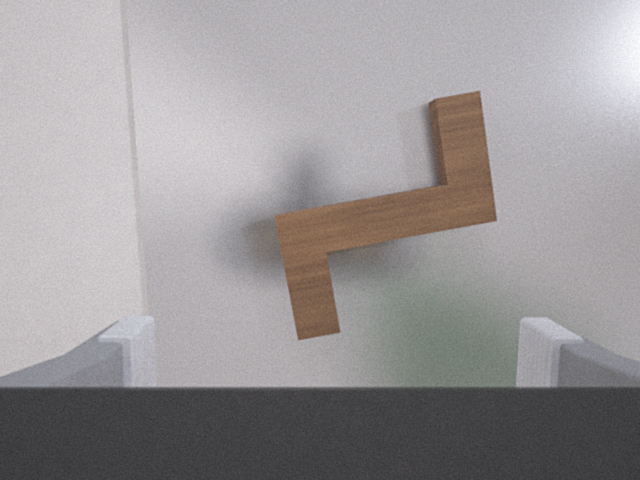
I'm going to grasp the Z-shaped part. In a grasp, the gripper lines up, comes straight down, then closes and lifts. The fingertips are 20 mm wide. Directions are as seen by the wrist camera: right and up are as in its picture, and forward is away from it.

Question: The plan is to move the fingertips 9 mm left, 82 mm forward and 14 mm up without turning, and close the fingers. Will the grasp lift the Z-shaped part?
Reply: Yes.

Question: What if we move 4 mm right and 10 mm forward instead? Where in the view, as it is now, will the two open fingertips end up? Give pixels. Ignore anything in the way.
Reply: (180, 349) and (517, 350)

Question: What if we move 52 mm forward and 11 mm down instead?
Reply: (202, 352) and (462, 353)

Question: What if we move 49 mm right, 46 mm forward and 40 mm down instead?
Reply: (333, 437) and (599, 436)

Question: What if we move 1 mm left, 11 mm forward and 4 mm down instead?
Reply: (163, 362) and (498, 363)
